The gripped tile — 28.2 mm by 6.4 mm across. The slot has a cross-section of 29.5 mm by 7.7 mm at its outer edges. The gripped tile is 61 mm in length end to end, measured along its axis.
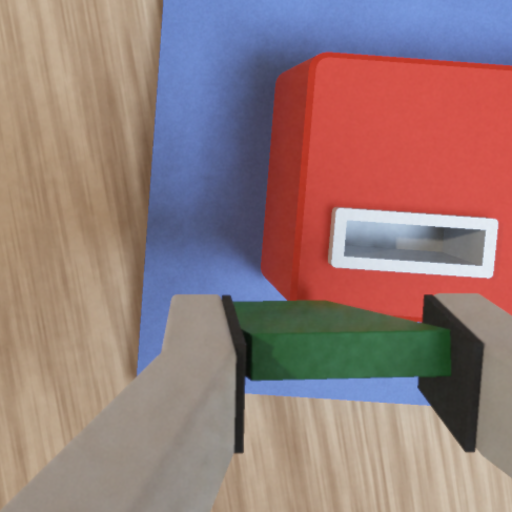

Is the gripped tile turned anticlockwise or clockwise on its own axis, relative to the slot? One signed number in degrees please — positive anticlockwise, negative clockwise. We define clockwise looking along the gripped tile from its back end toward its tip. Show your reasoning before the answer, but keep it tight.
Across its tip, its midline runs from (257, 300) to (258, 331)
Matched to the slot, that would run from (259, 300) to (257, 331)
So it's rolled about 4° anticlockwise
Answer: +4

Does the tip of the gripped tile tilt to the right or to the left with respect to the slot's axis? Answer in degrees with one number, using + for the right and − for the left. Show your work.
Tip at (258, 316)
50 mm back along its center line: (328, 345)
If it were straight, that would be at (304, 382)
The difference has a component of 24.5 px to the right
At about 6.66 px/mm, that's 24.5 / 6.66 = 3.7 mm
Its back end leans asin(3.7 / 50) = 4° that way, so its tip points to the left
Answer: -4

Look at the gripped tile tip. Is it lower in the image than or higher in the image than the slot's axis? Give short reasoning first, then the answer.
Tip at (258, 316), slot at (414, 243)
Gap along the axis ≈ 3.2 mm
Pushed straight in, it lands at (256, 313)
Its miss has a component of 69.9 px toward the bottom of the picture
Scale that way ≈ 4.7 px/mm
Offset = 69.9 / 4.7 = 14.9 mm
Answer: lower

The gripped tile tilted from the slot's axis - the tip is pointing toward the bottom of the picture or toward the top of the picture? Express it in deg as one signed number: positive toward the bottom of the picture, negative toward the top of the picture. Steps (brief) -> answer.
Tip at (258, 316)
50 mm back along its center line: (328, 345)
If it were straight, that would be at (304, 382)
The difference has a component of 36.0 px toward the top of the picture
At about 6.58 px/mm, that's 36.0 / 6.58 = 5.5 mm
Its back end leans asin(5.5 / 50) = 6° that way, so its tip points toward the bottom of the picture
Answer: +6

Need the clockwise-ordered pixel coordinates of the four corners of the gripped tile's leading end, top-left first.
(190, 302), (324, 299), (324, 330), (190, 333)

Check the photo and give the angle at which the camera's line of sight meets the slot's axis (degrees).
19

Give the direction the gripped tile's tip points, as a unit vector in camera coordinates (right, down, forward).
[-0.09, 0.04, 1.00]

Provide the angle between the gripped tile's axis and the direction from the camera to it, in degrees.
13

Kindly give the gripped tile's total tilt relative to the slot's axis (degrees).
8
